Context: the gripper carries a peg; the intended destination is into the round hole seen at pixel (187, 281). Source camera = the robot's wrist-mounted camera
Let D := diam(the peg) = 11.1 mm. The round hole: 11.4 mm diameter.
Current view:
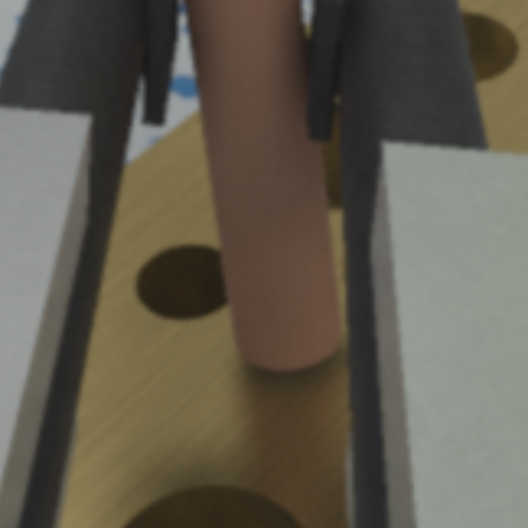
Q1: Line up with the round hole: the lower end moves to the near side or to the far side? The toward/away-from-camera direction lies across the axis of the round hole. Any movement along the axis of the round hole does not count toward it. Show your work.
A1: Lower end at [288, 333], round hole at [187, 281]
Gap along the axis ≈ 0.9 mm
Pushed straight in, it lands at [288, 339]
Its miss has a component of 69.4 px to the near side
Scale that way ≈ 7.04 px/mm
Offset = 69.4 / 7.04 = 9.9 mm
Answer: far side

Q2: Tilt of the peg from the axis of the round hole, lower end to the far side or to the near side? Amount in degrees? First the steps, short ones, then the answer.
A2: If it were straight, the peg would be seen about 44° from end-on
It's seen about 52° from end-on
Its top leans 52 - 44 = 8° to the far side, so its lower end points to the near side
Answer: near side, 8°

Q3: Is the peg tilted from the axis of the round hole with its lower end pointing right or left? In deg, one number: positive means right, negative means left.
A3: 1
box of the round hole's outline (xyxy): [135, 243, 240, 320]
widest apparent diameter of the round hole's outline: 106 px
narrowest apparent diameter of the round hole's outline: 76 px
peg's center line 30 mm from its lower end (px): [252, 74]
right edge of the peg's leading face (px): [342, 325]
